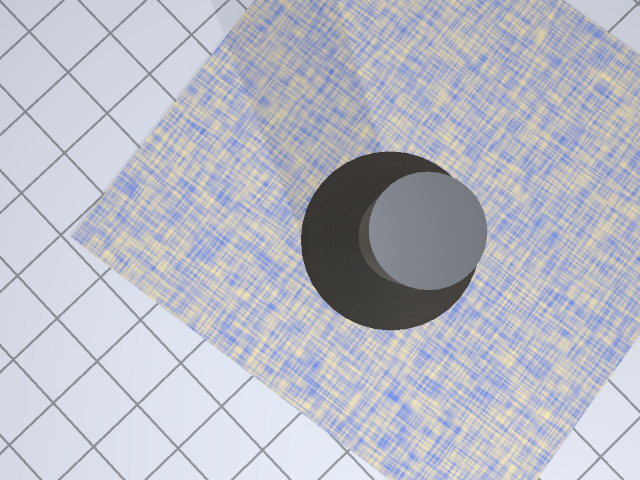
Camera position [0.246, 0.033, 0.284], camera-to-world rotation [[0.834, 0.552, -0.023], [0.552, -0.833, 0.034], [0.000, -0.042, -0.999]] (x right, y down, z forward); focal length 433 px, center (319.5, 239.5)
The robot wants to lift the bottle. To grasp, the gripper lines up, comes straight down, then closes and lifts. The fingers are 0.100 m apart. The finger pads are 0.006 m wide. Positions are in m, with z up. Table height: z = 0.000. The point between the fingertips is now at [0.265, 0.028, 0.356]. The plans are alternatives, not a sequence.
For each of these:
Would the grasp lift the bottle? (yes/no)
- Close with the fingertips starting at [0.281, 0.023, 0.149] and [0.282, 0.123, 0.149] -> no
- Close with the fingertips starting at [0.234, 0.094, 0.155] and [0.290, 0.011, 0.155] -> yes
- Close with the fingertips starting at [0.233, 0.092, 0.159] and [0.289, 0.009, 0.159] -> yes
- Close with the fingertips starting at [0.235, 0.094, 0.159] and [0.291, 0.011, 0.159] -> yes
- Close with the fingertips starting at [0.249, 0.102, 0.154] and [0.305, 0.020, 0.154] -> no
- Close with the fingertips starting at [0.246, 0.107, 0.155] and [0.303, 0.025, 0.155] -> no
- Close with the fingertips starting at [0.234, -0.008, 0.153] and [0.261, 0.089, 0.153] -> no
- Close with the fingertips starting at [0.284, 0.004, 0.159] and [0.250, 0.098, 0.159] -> yes
